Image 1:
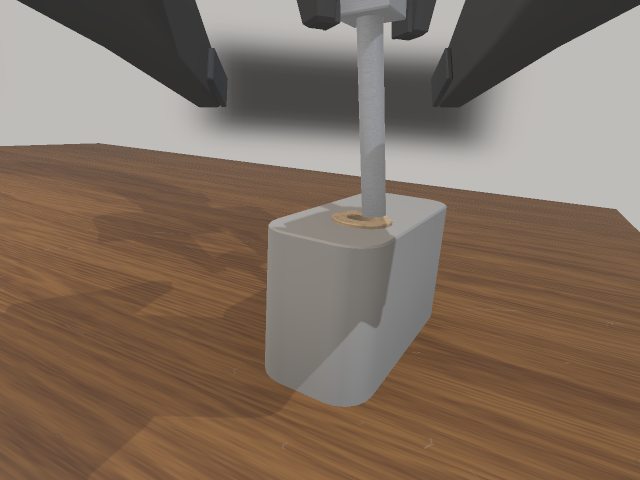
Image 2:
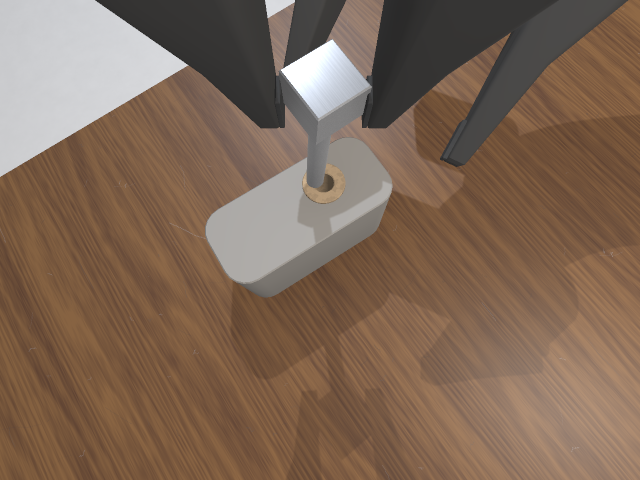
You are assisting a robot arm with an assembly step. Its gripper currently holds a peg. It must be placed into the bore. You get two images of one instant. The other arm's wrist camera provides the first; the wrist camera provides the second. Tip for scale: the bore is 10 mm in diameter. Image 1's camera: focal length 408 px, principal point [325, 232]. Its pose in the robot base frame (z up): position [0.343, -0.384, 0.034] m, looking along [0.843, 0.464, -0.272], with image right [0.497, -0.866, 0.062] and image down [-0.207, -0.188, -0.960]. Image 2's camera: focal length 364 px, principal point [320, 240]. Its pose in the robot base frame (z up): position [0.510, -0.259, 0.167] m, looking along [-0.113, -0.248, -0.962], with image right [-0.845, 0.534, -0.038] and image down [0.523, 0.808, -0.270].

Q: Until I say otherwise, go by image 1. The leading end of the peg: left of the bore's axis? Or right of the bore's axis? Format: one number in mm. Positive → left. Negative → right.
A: -4.1
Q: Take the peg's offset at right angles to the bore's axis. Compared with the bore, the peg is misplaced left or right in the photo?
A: Right
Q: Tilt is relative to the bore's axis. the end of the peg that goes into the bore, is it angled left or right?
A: right
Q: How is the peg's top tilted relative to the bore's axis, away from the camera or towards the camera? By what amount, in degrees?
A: away, 0.4 degrees
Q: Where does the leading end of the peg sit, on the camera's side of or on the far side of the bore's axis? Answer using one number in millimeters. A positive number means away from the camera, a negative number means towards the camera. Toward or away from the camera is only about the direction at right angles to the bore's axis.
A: 1.6
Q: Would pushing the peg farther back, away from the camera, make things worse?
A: Yes
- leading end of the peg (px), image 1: [373, 215]
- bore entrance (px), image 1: [362, 217]
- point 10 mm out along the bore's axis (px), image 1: [364, 189]
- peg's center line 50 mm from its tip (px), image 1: [370, 65]
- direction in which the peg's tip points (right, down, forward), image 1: [0.05, 0.97, 0.25]
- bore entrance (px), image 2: [323, 182]
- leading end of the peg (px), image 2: [314, 179]
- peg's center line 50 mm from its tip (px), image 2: [320, 129]
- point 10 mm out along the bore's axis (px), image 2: [323, 173]
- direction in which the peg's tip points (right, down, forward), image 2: [-0.05, 0.20, 0.98]
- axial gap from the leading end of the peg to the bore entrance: 0.9 mm
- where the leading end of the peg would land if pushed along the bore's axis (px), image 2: [315, 180]
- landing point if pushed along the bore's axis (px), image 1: [373, 217]
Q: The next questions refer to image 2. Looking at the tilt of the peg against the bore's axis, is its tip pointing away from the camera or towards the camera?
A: away
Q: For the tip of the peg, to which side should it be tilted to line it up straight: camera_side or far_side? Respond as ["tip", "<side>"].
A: ["tip", "camera_side"]
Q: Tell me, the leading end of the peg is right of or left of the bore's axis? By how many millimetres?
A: left, 4.2 mm
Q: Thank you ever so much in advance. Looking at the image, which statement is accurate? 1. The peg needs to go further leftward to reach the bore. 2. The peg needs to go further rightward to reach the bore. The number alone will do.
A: 2
